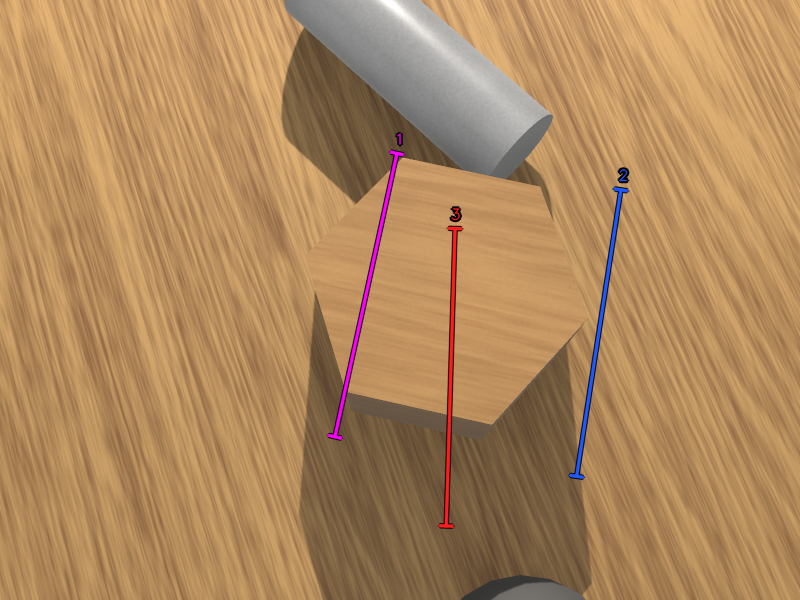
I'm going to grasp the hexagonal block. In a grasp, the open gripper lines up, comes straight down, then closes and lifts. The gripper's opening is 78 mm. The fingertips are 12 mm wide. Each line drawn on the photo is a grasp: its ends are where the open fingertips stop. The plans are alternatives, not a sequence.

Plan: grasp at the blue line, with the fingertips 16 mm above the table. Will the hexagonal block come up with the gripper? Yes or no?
No

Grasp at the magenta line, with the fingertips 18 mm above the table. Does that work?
Yes.

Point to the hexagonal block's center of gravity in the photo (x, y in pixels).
(442, 302)
